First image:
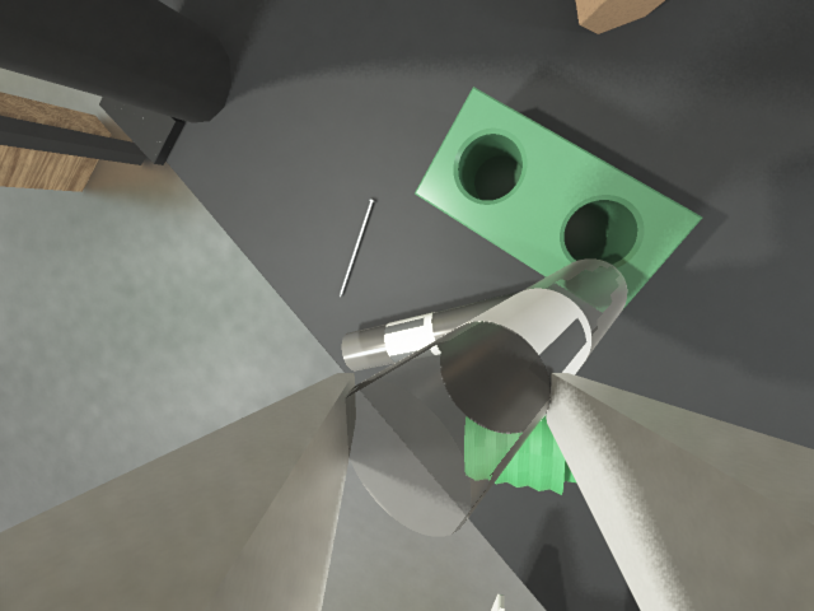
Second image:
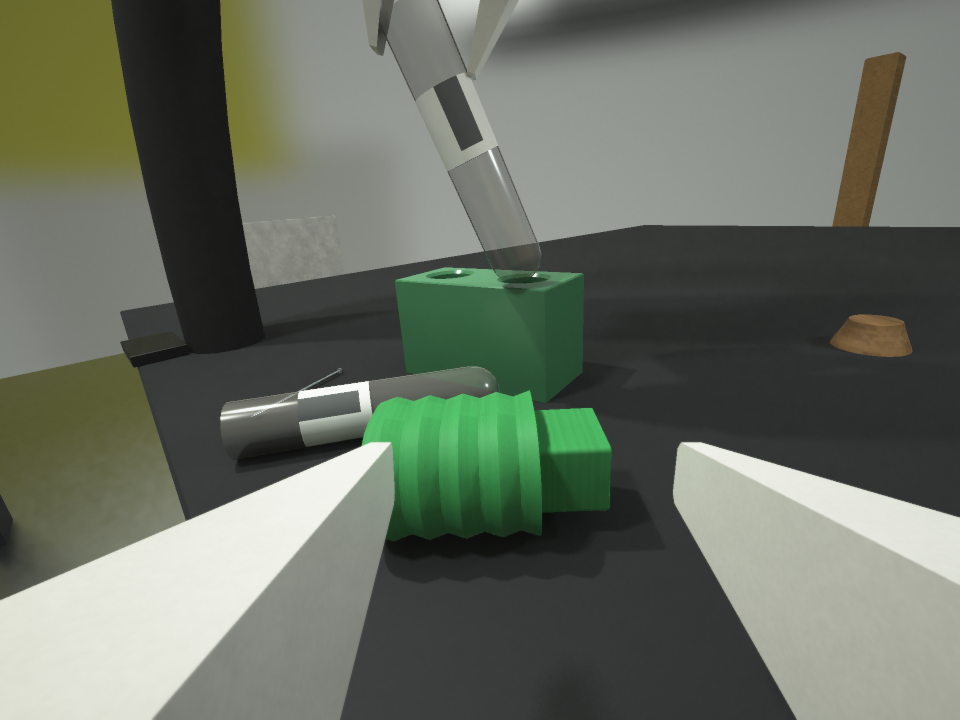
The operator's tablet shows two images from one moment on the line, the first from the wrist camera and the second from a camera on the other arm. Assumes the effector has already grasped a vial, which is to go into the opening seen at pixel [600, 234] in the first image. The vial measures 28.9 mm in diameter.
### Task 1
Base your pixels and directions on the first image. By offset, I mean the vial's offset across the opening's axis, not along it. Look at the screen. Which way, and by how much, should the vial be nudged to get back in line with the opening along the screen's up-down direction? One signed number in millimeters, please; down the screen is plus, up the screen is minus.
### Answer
-22.7 mm
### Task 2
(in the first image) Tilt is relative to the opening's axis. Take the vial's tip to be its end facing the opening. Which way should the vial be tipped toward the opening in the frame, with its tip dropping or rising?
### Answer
dropping
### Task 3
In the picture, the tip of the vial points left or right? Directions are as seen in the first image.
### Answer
right
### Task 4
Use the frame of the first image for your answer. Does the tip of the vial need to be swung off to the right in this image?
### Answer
No.
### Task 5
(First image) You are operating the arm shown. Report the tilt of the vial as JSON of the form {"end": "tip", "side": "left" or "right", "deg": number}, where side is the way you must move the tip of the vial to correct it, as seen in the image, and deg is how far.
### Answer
{"end": "tip", "side": "left", "deg": 21}
